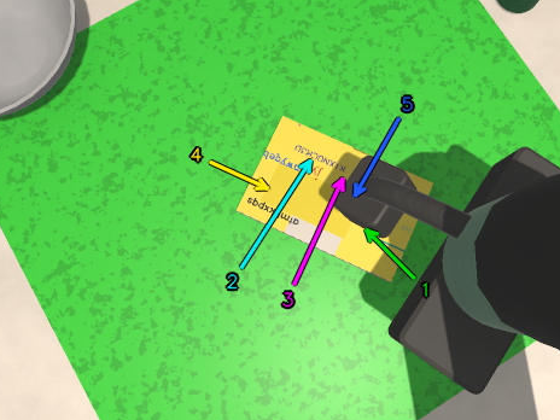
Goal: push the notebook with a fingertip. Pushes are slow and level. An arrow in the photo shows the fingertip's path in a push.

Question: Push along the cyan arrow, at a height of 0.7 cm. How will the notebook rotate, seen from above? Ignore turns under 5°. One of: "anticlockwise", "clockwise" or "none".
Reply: clockwise
